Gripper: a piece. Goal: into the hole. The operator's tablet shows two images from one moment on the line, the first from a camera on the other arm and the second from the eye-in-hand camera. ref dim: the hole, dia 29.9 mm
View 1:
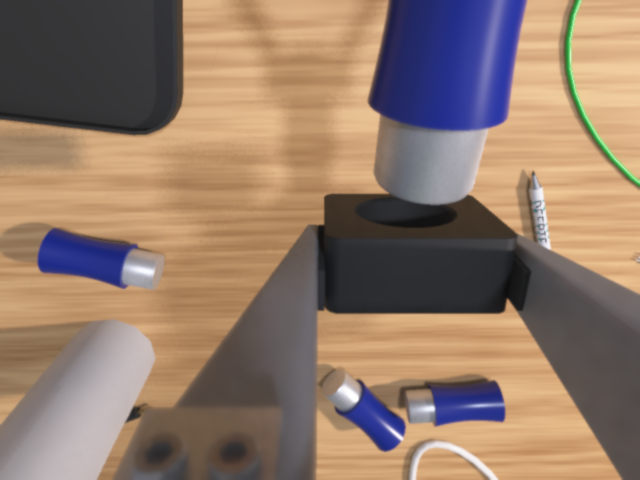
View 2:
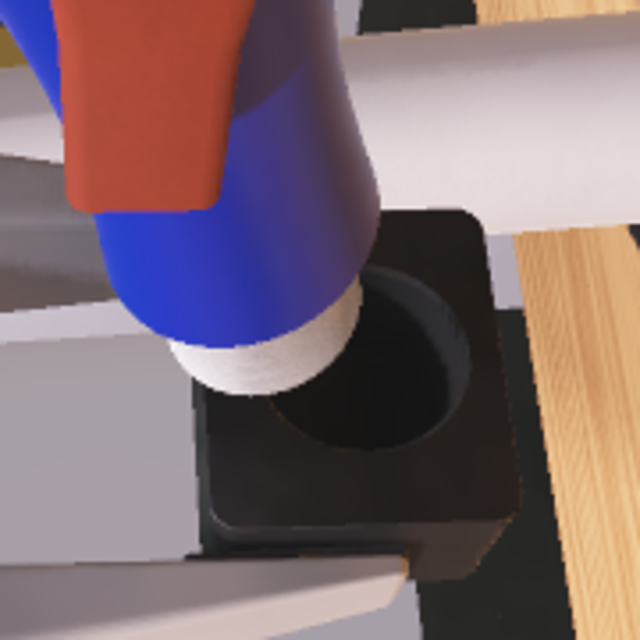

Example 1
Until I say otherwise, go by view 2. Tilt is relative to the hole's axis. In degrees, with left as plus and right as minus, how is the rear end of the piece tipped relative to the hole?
+13°
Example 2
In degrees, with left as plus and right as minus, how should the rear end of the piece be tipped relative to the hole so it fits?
-13°
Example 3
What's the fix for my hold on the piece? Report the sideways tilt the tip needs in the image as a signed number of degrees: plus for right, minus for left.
-13°
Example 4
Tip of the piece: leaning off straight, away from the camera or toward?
Away
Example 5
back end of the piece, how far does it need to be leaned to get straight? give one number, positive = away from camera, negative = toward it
+6°
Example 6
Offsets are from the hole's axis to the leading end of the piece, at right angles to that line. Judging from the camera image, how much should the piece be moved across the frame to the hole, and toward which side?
15.0 mm toward the right
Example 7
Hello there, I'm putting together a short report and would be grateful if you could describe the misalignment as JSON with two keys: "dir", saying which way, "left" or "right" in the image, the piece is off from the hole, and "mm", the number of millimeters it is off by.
{"dir": "left", "mm": 15.0}
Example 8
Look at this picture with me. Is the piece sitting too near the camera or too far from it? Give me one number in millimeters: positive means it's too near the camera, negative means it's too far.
+5.4 mm
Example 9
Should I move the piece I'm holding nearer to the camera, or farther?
I should move it farther.
